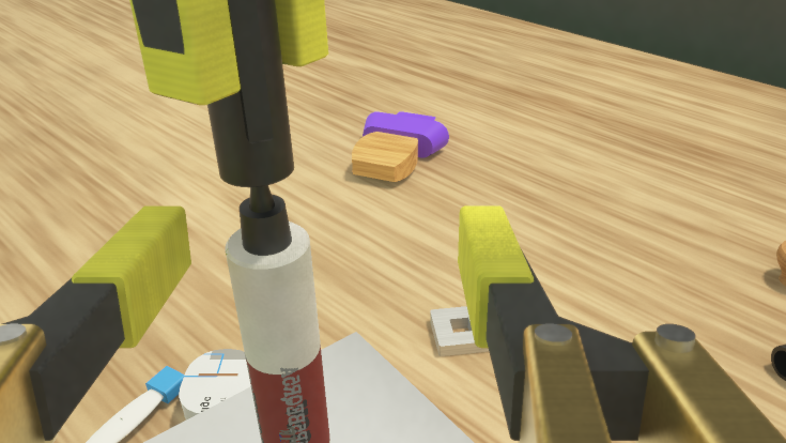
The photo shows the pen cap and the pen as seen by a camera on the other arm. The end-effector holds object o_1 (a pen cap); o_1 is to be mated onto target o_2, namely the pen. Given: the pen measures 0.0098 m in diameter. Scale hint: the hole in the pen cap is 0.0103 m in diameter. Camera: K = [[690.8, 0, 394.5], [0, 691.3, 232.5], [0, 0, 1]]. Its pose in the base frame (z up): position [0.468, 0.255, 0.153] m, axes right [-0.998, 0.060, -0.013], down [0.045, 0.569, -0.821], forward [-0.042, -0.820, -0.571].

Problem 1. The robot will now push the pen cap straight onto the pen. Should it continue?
Not yet. Swing the pen cap's upper end 5 degrees toward the viewer, pivoting on its lower end. Then push it straight on.
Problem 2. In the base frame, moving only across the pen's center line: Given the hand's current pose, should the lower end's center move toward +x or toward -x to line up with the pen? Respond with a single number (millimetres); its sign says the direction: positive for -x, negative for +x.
0
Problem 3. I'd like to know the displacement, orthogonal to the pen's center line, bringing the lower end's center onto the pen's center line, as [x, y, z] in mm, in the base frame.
[0.0, 0.1, 0.0]
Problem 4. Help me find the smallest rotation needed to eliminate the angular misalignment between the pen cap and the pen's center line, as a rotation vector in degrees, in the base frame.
[-5, -1, 0]
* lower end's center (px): (257, 171)
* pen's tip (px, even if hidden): (258, 180)
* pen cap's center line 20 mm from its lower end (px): (242, 65)
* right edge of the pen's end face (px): (266, 179)
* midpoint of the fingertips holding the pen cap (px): (245, 73)
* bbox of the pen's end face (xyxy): [250, 177, 266, 184]
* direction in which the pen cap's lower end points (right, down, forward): [0.03, 0.86, 0.50]
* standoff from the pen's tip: 2 mm
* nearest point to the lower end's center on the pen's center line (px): (257, 171)
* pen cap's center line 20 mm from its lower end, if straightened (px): (242, 68)
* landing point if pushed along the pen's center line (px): (258, 180)
